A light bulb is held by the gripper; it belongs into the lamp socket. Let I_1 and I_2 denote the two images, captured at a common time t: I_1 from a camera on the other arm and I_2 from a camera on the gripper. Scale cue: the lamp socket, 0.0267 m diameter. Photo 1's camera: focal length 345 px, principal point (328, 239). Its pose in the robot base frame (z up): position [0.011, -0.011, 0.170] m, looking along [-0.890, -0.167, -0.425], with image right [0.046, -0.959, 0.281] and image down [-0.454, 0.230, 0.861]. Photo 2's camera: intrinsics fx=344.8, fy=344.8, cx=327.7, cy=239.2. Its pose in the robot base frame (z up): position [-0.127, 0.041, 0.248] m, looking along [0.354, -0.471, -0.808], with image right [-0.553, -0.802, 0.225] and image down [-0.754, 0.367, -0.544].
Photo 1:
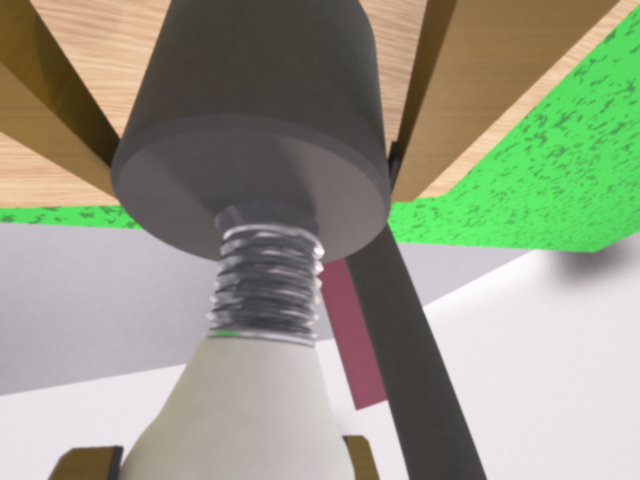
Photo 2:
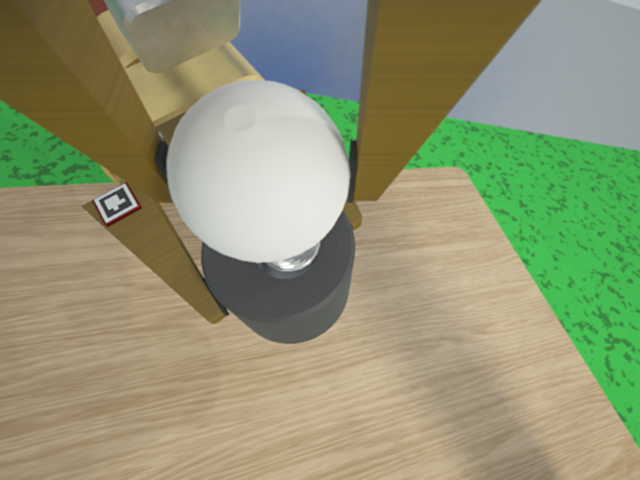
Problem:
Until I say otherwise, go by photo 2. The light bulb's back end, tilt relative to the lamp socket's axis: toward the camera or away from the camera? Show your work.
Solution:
If it were straight, the light bulb would be seen about 25° from end-on
It's seen about 20° from end-on
Its back end leans 25 - 20 = 5° toward the camera, so its leading end points away from the camera
So: Toward

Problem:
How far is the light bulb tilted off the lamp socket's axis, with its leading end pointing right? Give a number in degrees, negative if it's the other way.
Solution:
+2

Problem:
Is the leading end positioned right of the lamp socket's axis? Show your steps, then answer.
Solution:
Leading end at (289, 242), lamp socket at (286, 248)
Gap along the axis ≈ 3.6 mm
Pushed straight in, it lands at (290, 246)
Its miss has a component of 4.1 px right
Scale that way ≈ 2.39 px/mm
Offset = 4.1 / 2.39 = 1.7 mm
So: Yes

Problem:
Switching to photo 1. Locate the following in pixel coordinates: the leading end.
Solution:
(274, 241)

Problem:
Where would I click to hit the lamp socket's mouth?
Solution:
(268, 229)

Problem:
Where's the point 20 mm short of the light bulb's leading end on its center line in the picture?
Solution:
(263, 319)

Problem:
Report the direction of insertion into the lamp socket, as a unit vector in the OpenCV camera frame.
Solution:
[0.00, -0.89, 0.45]

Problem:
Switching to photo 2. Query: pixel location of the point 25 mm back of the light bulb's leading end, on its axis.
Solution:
(279, 219)

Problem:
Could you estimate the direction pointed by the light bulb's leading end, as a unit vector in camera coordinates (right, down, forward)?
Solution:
[0.02, 0.33, 0.94]

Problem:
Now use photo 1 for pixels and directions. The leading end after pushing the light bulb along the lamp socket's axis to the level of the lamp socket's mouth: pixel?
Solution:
(275, 229)

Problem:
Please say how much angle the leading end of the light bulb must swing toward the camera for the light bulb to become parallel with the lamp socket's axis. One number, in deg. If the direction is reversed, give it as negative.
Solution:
-5

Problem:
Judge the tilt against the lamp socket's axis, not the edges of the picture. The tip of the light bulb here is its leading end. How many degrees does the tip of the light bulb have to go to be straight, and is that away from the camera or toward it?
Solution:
5°, away from the camera
